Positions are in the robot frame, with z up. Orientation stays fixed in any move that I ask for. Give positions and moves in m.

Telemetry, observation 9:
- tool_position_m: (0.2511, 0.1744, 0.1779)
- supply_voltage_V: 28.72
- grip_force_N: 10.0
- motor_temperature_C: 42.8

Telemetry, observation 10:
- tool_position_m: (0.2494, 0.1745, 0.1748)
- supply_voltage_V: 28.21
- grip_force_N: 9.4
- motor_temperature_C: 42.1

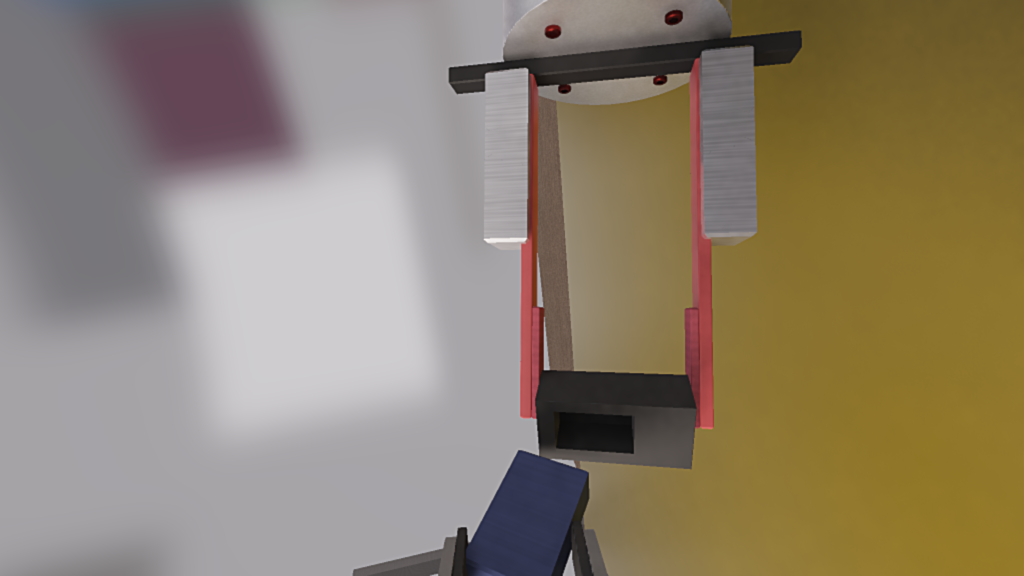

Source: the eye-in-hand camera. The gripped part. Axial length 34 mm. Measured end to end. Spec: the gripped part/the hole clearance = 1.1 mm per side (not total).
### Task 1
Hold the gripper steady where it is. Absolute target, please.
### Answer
(0.2494, 0.1745, 0.1748)
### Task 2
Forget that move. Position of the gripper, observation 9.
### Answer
(0.2511, 0.1744, 0.1779)
